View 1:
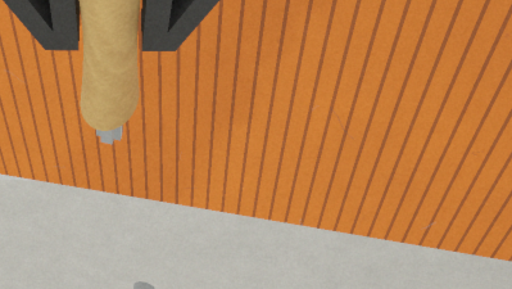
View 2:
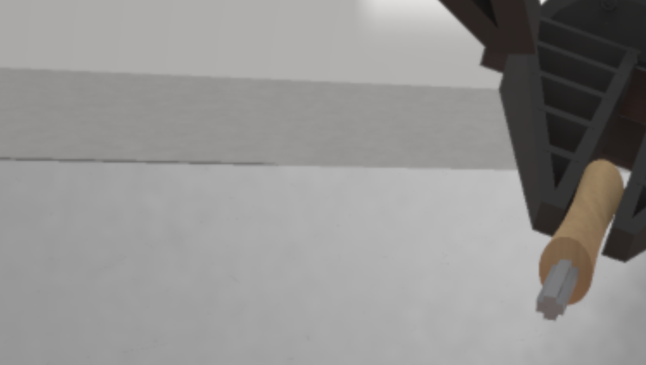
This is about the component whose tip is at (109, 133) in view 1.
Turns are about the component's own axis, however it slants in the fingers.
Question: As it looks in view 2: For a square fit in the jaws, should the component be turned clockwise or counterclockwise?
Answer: Clockwise
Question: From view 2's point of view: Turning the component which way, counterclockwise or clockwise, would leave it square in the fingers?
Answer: Clockwise
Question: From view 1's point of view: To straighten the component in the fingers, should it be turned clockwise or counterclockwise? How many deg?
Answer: Counterclockwise, 14°
